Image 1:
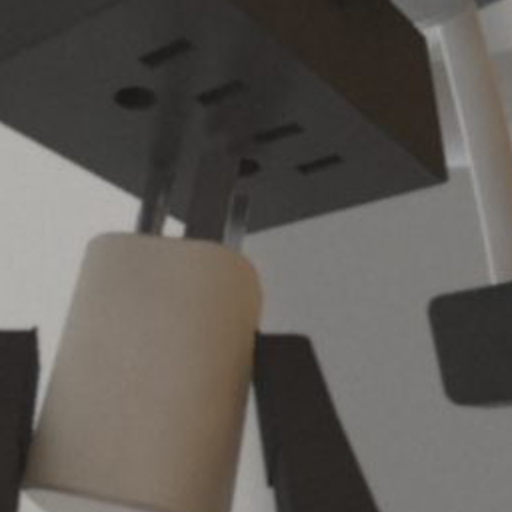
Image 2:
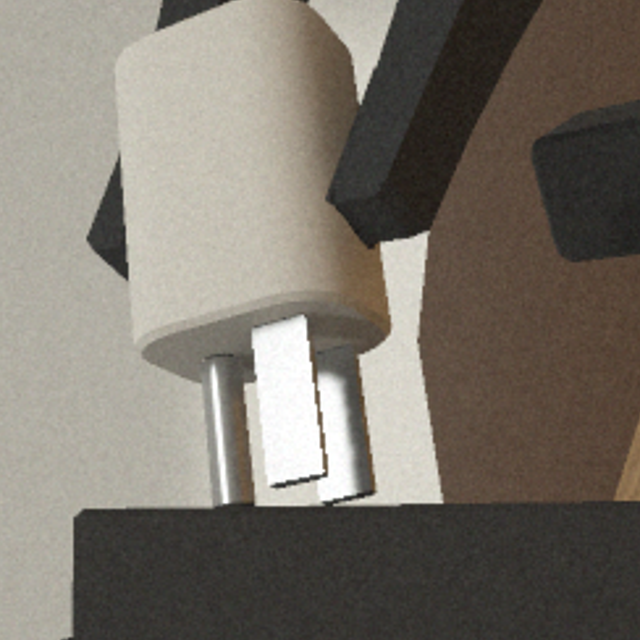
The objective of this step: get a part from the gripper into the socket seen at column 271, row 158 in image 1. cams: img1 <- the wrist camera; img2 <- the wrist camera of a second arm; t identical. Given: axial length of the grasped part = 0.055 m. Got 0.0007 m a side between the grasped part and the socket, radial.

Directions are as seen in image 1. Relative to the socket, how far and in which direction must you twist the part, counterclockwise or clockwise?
Twist it 26° counterclockwise.

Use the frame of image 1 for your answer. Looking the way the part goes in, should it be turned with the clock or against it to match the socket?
Against it

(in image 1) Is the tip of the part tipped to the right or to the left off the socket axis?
Right

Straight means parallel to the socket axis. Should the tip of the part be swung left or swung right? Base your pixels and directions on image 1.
It should be swung left.

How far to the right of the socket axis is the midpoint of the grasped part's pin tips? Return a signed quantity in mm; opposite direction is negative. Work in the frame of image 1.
-12.3

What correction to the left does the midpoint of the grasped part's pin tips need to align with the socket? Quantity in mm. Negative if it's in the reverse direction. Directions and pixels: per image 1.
-12.3

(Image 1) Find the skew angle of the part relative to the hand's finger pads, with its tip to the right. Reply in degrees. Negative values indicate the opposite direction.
13

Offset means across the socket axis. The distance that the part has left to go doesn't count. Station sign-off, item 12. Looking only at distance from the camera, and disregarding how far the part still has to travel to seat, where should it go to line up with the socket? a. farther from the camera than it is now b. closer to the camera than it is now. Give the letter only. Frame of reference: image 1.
b

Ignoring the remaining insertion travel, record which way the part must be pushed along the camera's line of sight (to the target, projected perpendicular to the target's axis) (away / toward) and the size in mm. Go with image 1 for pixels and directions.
Toward, 2.4 mm

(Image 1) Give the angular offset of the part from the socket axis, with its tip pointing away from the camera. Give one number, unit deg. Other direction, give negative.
5

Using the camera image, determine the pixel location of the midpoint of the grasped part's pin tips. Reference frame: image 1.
(196, 173)

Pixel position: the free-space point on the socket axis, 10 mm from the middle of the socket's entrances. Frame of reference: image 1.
(273, 215)

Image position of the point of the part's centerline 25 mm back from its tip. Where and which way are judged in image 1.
(166, 312)

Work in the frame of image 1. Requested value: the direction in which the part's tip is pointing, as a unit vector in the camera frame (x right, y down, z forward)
[0.25, -0.80, 0.55]

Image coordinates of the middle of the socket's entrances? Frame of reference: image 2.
(393, 511)

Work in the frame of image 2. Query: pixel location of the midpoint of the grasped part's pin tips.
(282, 501)

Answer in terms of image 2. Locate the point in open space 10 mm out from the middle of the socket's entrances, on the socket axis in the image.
(391, 415)

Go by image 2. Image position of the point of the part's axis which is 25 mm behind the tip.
(259, 287)

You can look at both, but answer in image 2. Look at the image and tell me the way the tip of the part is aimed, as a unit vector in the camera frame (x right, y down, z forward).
[0.11, 0.94, -0.33]

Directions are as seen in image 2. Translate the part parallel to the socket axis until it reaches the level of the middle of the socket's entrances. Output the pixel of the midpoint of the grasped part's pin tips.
(282, 514)

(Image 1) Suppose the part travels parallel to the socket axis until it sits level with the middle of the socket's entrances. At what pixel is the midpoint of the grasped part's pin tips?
(196, 166)
